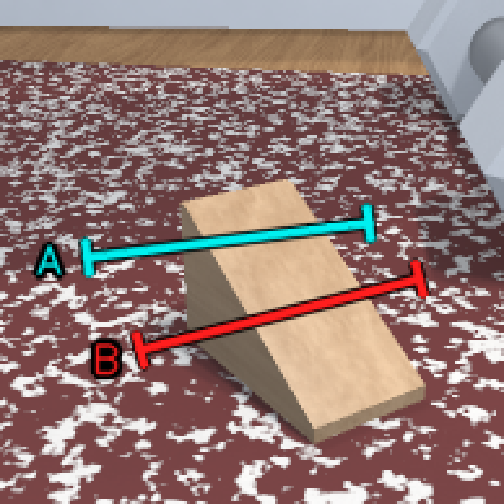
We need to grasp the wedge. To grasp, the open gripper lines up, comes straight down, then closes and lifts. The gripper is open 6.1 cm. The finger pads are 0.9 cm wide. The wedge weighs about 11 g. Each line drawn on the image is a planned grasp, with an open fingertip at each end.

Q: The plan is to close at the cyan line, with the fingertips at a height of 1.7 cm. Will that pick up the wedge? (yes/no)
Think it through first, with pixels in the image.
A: Open fingertips: (87, 257) and (368, 223)
Way in: clear.
The fingers overlap it by 1.2 cm from their tips.
They meet a corner or a slope.
That's too steep for friction to hold.
Answer: no
